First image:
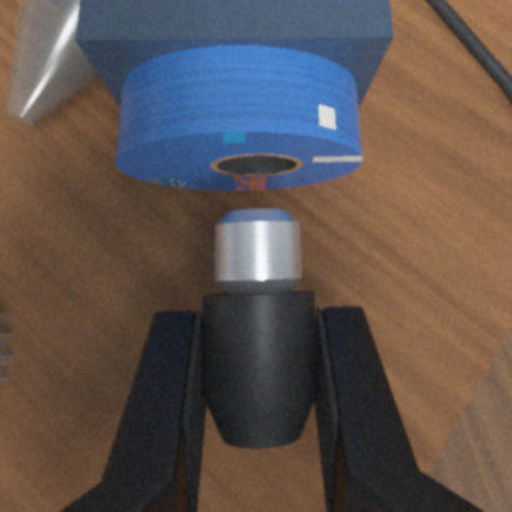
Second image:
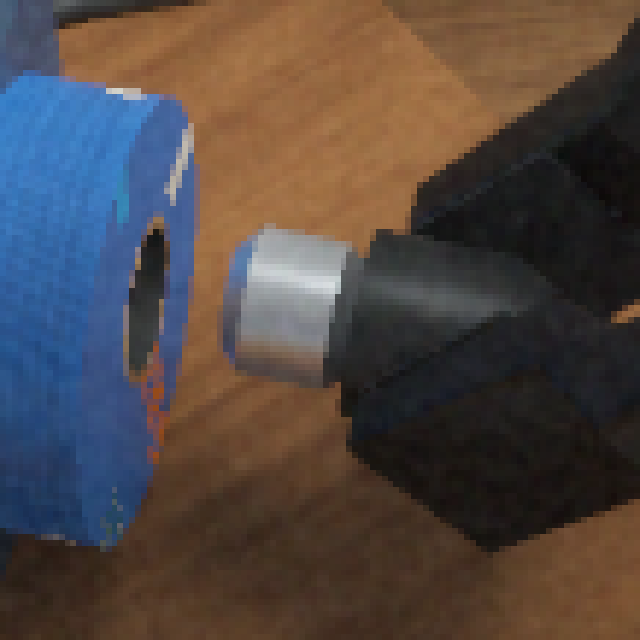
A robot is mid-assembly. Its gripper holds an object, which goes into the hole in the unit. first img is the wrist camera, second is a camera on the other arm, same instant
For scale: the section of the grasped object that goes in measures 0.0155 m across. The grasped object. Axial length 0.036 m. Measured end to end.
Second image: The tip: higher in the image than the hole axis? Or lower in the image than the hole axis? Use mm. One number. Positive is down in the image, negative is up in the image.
-2.1

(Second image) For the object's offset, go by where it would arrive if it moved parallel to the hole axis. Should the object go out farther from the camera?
Yes

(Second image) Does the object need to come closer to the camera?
No.

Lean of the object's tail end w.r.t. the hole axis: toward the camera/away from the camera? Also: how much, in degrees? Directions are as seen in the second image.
away, 3.1°

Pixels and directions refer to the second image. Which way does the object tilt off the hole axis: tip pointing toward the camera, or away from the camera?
toward
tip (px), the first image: (257, 212)
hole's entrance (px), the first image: (256, 165)
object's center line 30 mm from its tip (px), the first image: (260, 395)
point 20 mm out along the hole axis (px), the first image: (258, 273)
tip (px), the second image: (231, 295)
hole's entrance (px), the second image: (147, 301)
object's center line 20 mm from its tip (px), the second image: (414, 334)
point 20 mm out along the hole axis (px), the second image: (327, 333)
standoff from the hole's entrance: 9.6 mm
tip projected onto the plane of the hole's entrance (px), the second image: (144, 279)
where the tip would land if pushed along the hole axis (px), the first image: (256, 161)

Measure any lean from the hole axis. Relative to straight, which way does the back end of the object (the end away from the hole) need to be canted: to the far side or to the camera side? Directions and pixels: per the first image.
Camera side

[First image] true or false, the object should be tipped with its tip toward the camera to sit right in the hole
false
